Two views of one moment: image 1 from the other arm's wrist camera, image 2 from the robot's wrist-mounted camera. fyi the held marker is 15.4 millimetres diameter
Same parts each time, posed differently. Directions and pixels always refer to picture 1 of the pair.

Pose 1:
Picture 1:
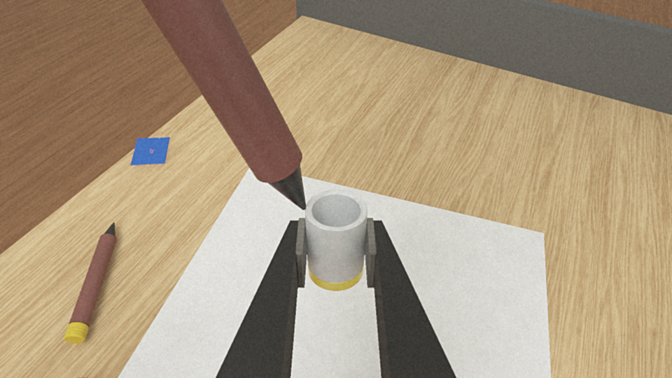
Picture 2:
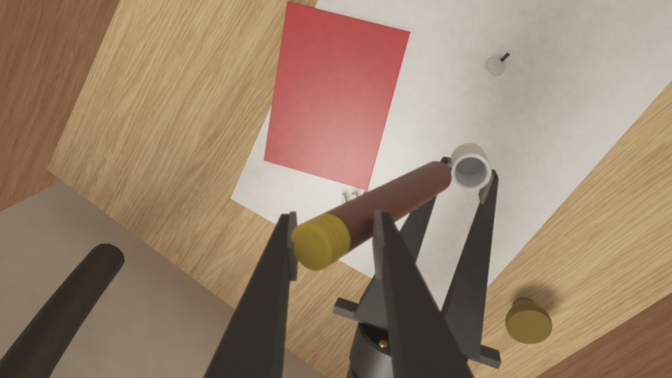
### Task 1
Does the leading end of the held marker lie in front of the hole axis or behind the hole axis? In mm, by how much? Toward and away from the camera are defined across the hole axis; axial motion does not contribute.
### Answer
0.2 mm in front
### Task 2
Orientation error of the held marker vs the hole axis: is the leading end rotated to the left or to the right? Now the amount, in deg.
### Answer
20° right
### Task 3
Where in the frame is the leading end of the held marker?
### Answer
[304, 208]
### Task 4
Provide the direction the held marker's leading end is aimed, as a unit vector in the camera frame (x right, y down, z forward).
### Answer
[0.34, 0.68, 0.65]

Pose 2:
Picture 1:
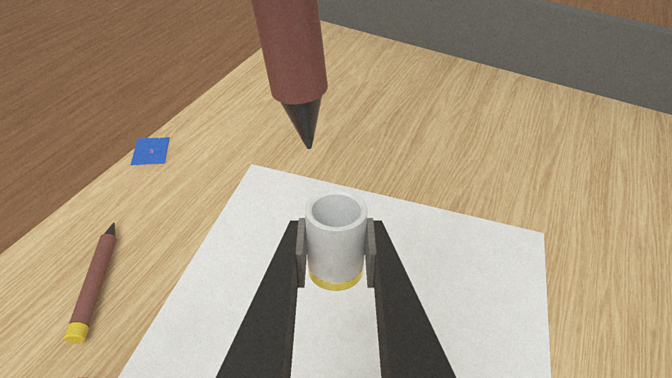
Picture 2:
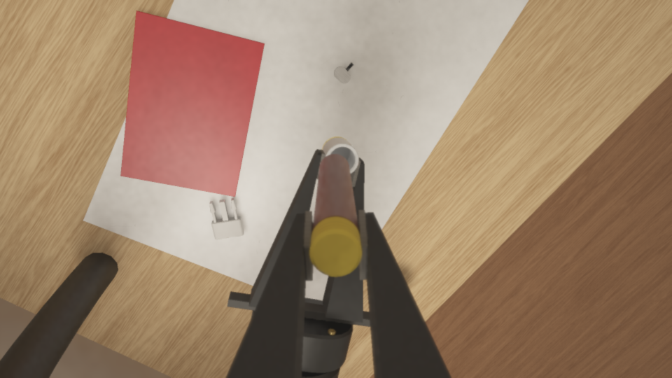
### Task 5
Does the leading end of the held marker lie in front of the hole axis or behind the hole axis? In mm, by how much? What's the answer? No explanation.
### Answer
3.0 mm behind
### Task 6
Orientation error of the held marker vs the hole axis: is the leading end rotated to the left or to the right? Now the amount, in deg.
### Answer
6° right
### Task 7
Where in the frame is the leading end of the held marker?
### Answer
[309, 147]
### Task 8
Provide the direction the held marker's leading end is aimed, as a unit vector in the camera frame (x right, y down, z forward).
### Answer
[0.09, 0.74, 0.67]

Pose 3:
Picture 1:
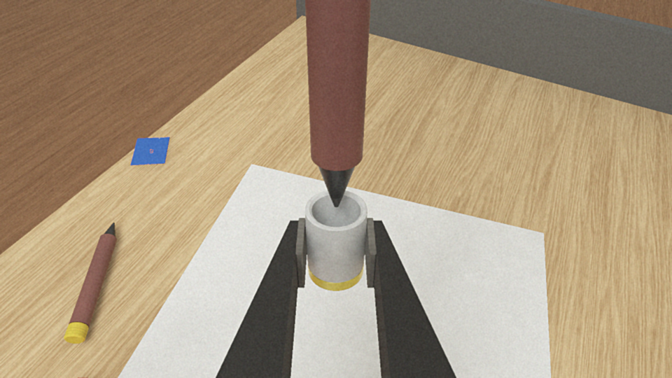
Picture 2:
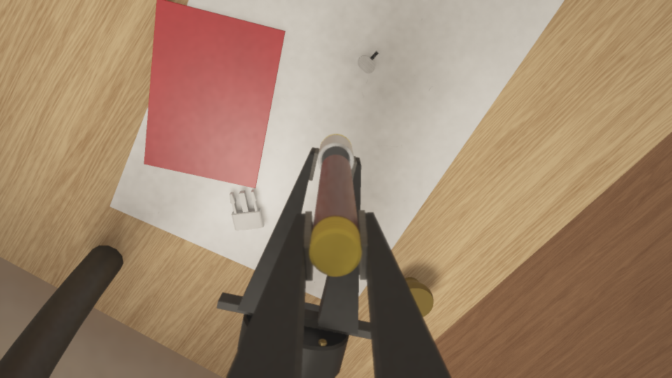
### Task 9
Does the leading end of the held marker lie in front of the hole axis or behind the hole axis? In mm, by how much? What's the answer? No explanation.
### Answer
0.2 mm behind
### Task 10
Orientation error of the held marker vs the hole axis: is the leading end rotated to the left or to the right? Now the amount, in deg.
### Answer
0°
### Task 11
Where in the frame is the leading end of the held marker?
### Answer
[336, 205]
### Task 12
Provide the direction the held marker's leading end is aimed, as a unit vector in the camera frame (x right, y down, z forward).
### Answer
[-0.01, 0.78, 0.63]

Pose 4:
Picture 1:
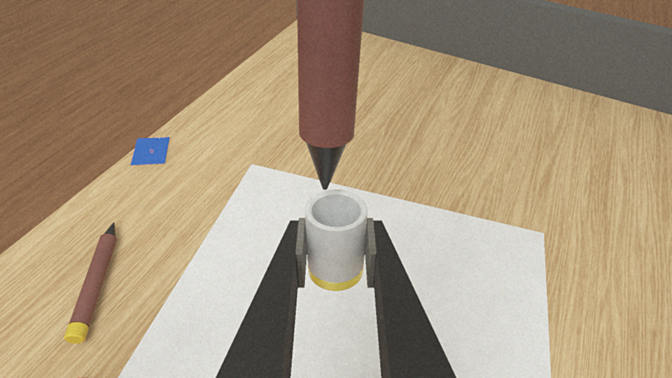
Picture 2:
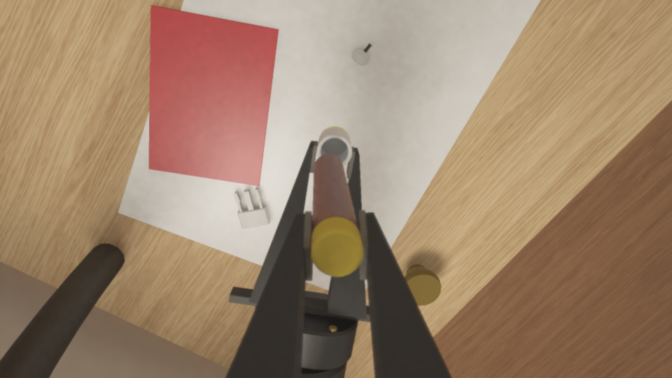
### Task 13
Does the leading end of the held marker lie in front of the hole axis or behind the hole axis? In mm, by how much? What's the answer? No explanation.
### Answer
2.7 mm in front
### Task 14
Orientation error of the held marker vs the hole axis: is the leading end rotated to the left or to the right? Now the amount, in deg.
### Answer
2° left
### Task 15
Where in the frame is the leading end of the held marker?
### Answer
[324, 188]
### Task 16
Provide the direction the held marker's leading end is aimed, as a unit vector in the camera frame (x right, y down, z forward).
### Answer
[-0.04, 0.78, 0.62]

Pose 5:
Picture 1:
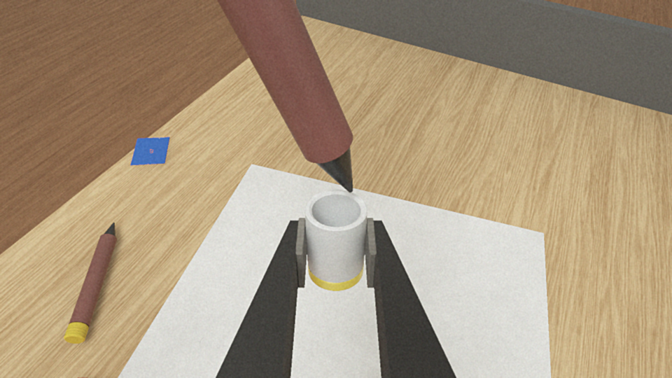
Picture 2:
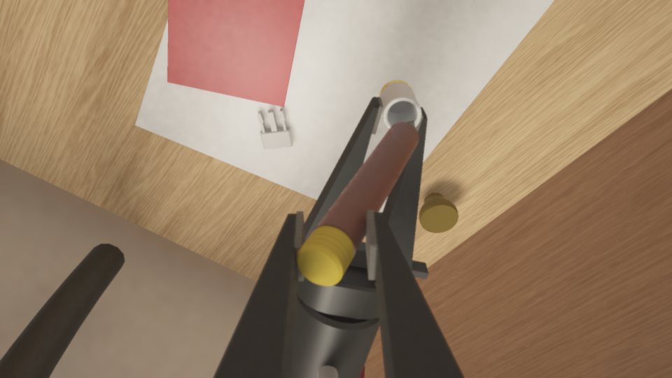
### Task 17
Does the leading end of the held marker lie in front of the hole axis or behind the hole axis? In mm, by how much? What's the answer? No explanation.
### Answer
0.3 mm behind
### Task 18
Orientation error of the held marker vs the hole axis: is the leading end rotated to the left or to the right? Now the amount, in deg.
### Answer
21° right
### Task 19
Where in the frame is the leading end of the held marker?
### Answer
[350, 190]
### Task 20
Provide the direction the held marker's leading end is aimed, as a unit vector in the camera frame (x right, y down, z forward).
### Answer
[0.35, 0.67, 0.65]
